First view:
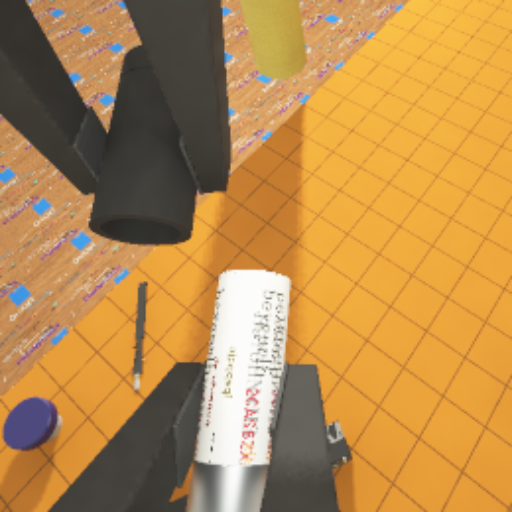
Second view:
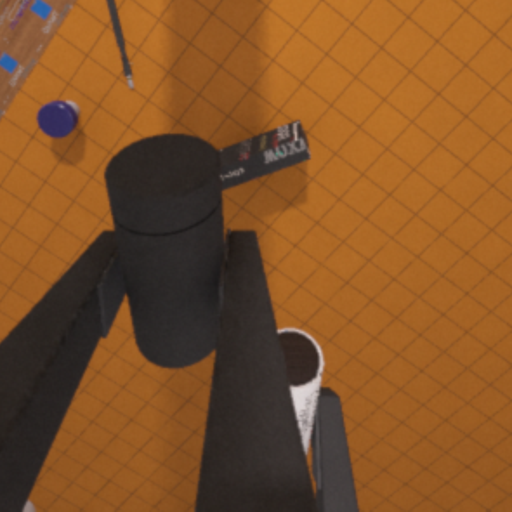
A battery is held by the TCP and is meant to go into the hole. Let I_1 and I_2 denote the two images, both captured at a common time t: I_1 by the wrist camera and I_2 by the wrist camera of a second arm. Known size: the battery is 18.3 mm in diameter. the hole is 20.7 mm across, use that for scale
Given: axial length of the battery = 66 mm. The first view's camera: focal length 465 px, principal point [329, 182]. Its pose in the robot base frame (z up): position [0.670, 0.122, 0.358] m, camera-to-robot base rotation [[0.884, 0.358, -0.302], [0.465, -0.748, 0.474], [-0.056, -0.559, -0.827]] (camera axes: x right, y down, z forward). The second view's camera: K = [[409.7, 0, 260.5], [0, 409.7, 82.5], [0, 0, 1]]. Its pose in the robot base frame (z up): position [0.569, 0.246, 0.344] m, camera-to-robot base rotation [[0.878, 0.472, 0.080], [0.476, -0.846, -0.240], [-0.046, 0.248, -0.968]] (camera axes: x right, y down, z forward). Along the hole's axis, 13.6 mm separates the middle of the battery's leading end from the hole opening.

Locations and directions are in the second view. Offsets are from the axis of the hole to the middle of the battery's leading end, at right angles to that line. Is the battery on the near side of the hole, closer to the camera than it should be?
Yes
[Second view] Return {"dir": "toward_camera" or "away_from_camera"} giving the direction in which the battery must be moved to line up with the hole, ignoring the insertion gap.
{"dir": "away_from_camera"}
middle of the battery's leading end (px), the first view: [255, 277]
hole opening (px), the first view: [141, 231]
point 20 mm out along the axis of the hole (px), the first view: [129, 305]
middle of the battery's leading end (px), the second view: [292, 356]
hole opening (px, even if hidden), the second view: [182, 320]
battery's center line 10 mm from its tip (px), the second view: [289, 377]
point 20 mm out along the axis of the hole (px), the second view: [187, 364]
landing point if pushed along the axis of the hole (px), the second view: [294, 325]
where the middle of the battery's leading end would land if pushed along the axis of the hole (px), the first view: [258, 227]
